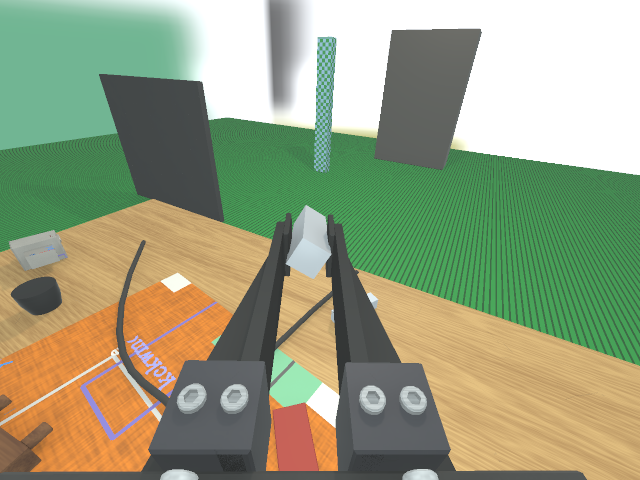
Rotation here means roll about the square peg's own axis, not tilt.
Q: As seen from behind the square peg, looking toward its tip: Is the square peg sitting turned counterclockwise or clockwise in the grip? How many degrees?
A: 30 degrees clockwise
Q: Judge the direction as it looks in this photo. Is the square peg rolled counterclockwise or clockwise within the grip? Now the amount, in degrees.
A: 30 degrees clockwise
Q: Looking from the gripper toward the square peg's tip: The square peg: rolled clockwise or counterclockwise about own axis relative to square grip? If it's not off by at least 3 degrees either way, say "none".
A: clockwise
